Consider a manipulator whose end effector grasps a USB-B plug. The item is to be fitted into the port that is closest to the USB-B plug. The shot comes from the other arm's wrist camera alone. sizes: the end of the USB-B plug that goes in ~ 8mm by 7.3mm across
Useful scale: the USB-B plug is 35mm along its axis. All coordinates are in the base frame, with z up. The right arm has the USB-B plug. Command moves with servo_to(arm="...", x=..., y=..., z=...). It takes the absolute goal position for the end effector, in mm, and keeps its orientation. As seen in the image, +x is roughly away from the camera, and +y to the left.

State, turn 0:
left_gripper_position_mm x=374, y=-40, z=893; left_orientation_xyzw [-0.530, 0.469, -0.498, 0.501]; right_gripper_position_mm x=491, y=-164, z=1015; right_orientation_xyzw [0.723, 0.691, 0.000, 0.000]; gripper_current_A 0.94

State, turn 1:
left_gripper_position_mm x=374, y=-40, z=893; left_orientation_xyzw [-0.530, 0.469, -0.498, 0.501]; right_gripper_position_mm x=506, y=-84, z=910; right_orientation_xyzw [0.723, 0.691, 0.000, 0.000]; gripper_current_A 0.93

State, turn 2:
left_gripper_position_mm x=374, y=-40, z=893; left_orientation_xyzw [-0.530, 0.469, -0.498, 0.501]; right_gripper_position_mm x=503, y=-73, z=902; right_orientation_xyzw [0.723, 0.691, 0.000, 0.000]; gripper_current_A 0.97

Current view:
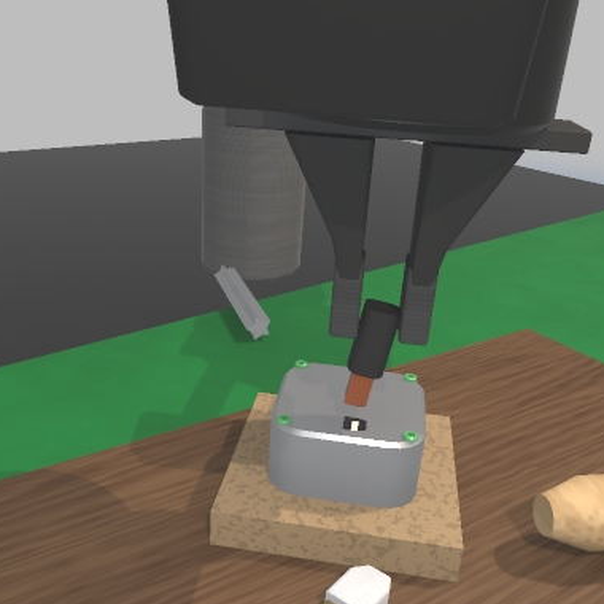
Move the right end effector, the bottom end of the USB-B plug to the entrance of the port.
servo_to(arm="right", x=501, y=-74, z=894)
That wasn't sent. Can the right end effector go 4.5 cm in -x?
servo_to(arm="right", x=458, y=-73, z=902)
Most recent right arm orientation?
[0.723, 0.691, 0.000, 0.000]
